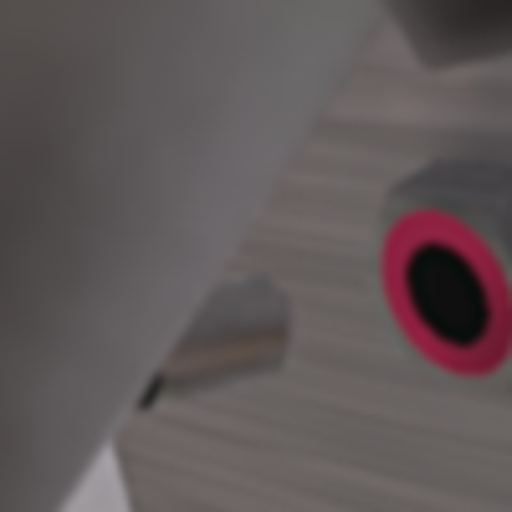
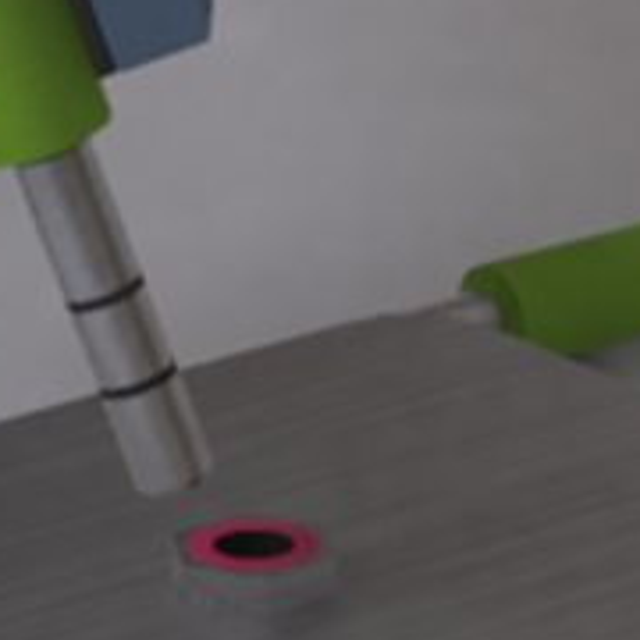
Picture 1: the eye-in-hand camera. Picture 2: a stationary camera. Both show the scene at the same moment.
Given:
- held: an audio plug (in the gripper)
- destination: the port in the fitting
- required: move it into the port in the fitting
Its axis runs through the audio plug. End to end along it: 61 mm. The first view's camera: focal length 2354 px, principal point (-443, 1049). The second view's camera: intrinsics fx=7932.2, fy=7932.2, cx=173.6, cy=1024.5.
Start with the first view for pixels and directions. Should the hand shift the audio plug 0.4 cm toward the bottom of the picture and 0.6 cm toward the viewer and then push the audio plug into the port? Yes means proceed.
No. Tilt the audio plug's rear end 19° toward the bottom of the picture and 5° toward the viewer, pivoting on its tip. Then make that move, and slide it straight in.
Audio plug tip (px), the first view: (278, 324)
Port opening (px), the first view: (447, 294)
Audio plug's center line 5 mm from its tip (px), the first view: (200, 341)
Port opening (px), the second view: (253, 545)
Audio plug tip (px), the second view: (179, 485)
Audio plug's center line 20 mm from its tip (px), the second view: (90, 255)
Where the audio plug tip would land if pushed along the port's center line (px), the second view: (179, 564)
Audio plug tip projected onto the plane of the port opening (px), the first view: (361, 271)
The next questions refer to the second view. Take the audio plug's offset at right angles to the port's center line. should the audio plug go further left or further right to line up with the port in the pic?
further right
